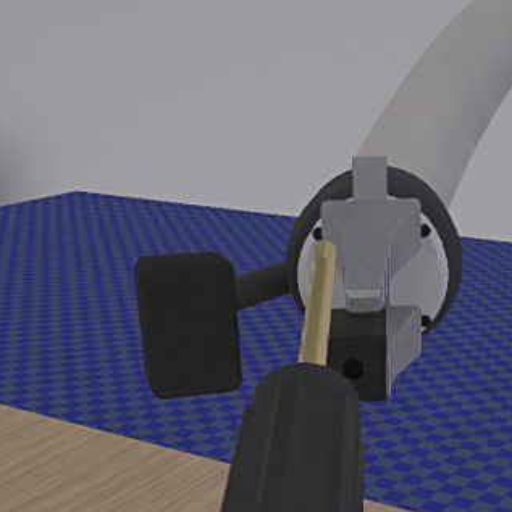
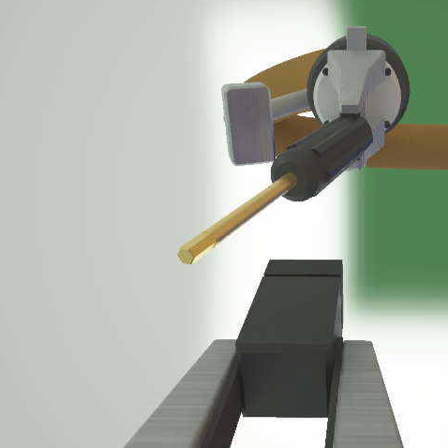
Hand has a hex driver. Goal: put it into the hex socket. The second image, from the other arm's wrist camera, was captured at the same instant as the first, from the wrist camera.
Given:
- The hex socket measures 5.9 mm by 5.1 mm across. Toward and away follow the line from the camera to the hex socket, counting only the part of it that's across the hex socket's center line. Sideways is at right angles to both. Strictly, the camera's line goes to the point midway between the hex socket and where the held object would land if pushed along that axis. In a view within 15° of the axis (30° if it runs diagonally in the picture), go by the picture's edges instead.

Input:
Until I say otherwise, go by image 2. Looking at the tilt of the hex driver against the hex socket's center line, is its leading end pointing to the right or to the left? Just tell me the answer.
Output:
left

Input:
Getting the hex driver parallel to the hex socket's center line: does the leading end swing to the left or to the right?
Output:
right

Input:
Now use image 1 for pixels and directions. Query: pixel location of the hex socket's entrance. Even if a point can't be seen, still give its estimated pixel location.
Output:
(353, 369)

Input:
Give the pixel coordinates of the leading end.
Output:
(326, 249)

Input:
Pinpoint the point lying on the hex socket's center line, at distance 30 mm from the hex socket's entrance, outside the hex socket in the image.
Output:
(347, 406)

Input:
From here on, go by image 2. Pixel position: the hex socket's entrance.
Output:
(307, 290)

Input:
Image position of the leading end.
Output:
(185, 256)

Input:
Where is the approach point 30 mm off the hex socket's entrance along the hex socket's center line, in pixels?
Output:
(319, 237)

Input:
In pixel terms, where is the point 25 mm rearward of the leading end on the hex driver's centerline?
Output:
(236, 219)

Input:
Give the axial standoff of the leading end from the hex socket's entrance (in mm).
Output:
7 mm

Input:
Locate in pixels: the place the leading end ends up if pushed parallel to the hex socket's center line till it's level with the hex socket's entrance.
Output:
(174, 270)

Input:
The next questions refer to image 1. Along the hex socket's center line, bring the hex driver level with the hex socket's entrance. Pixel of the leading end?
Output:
(328, 245)

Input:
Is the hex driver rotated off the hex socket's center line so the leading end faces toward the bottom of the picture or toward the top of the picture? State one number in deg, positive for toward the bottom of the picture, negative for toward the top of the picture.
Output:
-15

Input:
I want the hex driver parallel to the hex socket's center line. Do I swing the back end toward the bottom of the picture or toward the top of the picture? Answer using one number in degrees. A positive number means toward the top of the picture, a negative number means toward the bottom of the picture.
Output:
15
